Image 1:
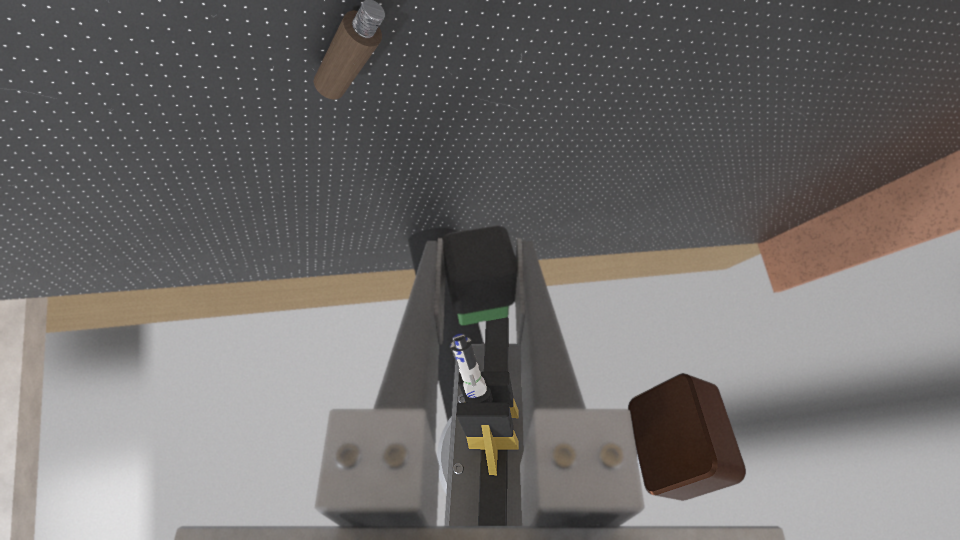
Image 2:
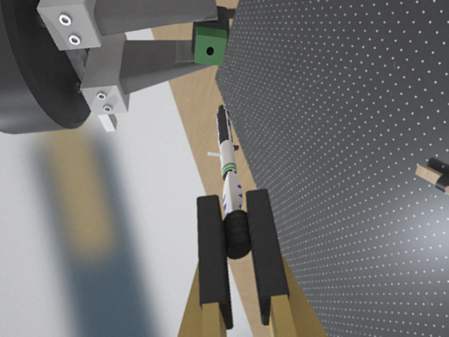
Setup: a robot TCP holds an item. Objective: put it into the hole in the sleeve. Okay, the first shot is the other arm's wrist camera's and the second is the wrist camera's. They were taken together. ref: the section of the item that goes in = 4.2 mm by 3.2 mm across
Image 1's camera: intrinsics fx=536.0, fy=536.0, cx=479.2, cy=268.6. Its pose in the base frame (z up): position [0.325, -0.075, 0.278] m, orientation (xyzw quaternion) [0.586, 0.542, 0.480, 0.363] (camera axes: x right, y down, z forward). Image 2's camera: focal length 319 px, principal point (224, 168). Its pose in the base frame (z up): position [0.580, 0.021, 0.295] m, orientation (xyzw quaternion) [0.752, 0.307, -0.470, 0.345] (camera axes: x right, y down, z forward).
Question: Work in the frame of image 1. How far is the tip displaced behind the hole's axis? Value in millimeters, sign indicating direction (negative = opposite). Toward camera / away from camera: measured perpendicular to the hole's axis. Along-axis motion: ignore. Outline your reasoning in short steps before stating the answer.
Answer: Image 1: tip at (458, 337), hole at (480, 302)
Image 2: tip at (221, 108), hole at (210, 51)
Let g be the gap along the axis, d the offset away from image 1's camera, and s the offset to the right in image 1
s ≈ -7.0 mm
In image 1 it looks 11.4 mm out along the axis: 0.54 g - 0.84 d - 0.04 s = 11.4
In image 2 it looks 4.4 mm across the axis (right is positive): 1.0 d - 0.01 s = 4.4
Solving: g = 27.3 mm, d = 4.3 mm
So: +4.3
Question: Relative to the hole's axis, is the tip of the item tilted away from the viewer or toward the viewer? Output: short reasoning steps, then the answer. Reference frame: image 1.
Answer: Tip at (458, 337)
50 mm back along its center line: (477, 392)
If it were straight, that would be at (464, 399)
The difference has a component of 5.5 px away from the viewer
At about 2.36 px/mm, that's 5.5 / 2.36 = 2.3 mm
Its rear end leans asin(2.3 / 50) = 3° that way, so its tip points toward the viewer
So: toward
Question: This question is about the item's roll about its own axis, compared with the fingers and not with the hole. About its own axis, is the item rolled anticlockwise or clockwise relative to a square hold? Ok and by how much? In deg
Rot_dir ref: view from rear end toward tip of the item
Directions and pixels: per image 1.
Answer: clockwise, 19 degrees
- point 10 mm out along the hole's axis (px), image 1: (480, 320)
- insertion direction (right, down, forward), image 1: [-0.01, -0.59, -0.80]
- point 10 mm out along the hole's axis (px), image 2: (210, 65)
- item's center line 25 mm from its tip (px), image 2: (227, 153)
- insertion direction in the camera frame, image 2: [-0.03, -0.82, 0.57]
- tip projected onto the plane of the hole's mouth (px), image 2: (220, 64)
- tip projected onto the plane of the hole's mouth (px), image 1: (454, 290)
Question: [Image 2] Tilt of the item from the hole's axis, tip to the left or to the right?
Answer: left
